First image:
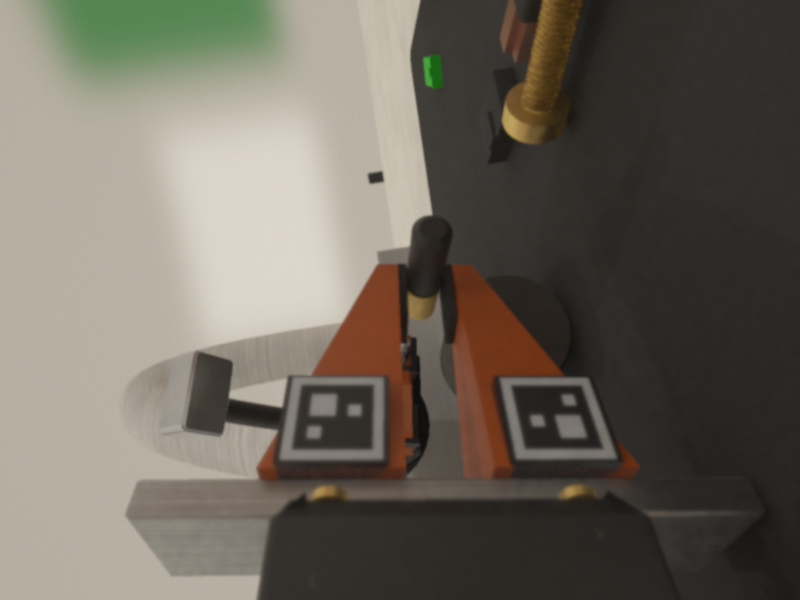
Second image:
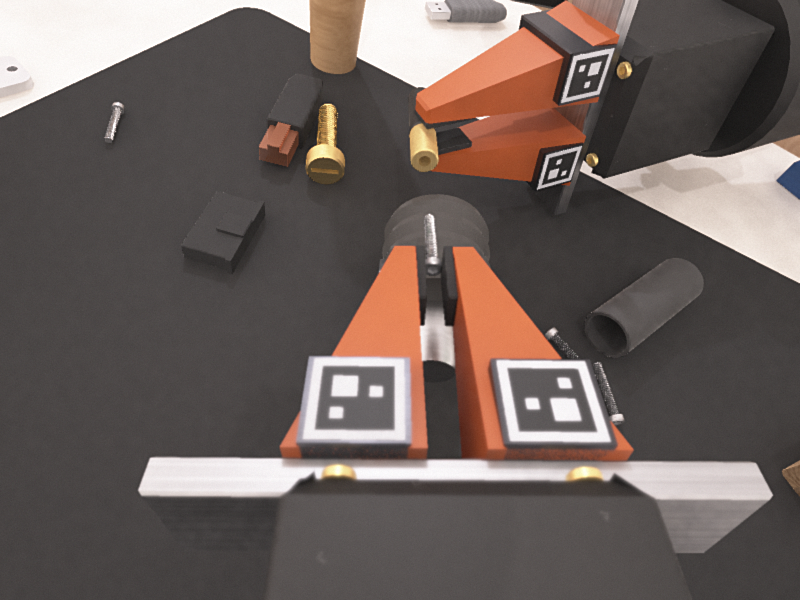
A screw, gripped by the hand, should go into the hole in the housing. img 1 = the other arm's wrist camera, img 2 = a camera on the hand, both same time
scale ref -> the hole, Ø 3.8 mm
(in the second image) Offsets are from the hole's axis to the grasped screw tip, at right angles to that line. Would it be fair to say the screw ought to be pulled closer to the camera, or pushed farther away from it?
pushed
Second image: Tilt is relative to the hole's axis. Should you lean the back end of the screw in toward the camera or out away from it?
away
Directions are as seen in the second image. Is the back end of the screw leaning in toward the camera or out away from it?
toward
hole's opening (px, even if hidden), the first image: (418, 306)
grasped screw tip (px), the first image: (406, 341)
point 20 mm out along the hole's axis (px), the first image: (414, 332)
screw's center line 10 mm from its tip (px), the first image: (402, 351)
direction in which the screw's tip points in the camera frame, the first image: [0.13, -0.40, -0.90]
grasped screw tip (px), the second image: (429, 218)
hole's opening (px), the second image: (424, 161)
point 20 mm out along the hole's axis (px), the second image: (427, 202)
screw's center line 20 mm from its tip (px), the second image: (432, 266)
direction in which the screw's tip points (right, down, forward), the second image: [0.00, -0.71, 0.71]
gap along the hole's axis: 29.0 mm
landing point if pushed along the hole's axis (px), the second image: (424, 155)
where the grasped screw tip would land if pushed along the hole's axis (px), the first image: (411, 305)
